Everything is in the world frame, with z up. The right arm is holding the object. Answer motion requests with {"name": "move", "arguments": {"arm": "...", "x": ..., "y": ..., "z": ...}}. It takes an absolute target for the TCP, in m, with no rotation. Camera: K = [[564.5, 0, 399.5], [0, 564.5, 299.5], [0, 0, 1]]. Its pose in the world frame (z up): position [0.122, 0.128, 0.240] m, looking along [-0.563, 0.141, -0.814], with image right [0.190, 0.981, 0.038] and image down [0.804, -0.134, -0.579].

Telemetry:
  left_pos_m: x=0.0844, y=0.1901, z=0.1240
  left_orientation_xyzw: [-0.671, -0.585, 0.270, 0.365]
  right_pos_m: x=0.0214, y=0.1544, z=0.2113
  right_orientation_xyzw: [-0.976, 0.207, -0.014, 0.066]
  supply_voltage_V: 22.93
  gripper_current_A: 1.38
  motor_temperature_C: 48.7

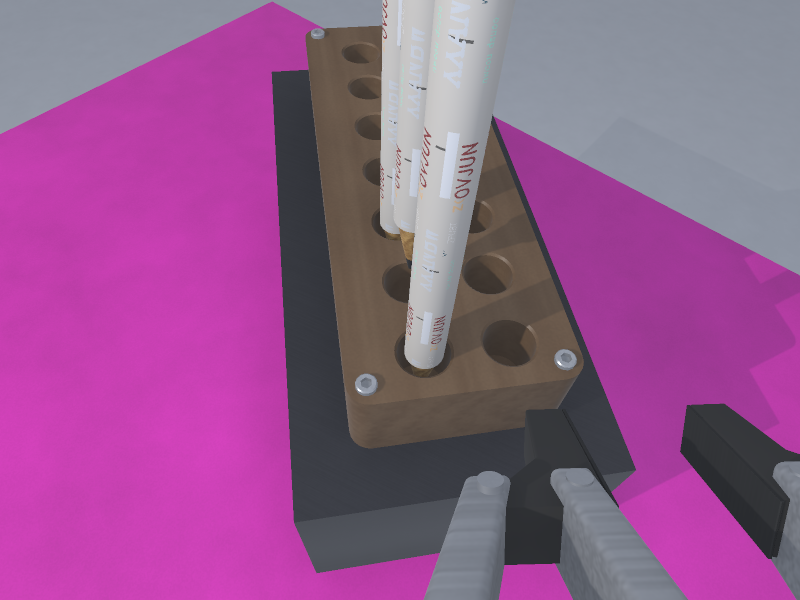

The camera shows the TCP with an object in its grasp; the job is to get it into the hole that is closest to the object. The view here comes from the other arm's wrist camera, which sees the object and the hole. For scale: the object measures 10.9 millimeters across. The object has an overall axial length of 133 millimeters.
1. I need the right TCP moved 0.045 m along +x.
{"name": "move", "arguments": {"arm": "right", "x": 0.0664, "y": 0.1544, "z": 0.2113}}
